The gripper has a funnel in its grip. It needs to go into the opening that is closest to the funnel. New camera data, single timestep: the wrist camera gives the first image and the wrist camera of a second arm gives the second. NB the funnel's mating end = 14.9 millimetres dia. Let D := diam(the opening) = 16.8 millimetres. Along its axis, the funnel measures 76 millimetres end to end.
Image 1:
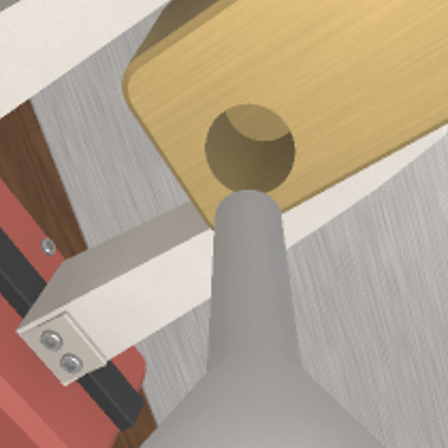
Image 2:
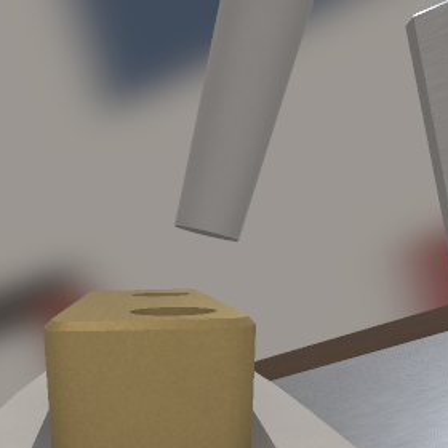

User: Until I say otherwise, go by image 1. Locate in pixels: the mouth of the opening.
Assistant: [250, 151]
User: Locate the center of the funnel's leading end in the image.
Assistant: [248, 218]
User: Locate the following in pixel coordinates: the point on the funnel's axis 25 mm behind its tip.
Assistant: [252, 317]
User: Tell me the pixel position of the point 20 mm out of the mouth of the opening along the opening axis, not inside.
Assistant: [238, 197]
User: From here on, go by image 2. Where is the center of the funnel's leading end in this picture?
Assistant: [206, 233]
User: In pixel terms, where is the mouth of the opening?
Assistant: [172, 311]
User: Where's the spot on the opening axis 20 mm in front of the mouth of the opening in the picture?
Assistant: [172, 200]
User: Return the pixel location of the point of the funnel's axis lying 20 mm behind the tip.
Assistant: [237, 114]
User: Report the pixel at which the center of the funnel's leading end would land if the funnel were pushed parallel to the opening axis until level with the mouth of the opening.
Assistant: [205, 311]
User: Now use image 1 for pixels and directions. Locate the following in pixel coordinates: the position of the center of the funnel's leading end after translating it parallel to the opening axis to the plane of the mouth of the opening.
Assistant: [255, 185]
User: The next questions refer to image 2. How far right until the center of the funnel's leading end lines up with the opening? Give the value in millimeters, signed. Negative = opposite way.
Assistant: -6.2
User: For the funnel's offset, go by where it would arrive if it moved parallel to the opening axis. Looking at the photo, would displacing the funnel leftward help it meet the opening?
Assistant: Yes
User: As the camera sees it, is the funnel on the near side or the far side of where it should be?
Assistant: the near side
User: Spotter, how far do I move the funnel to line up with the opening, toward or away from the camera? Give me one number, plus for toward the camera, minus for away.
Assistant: -1.9 mm
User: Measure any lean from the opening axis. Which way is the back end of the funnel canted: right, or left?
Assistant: It's canted right.
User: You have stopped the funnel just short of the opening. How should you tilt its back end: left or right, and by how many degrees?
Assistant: Left, 14°
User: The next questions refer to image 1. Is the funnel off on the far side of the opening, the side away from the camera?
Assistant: Yes
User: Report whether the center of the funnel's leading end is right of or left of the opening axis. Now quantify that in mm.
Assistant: 2.5 mm right
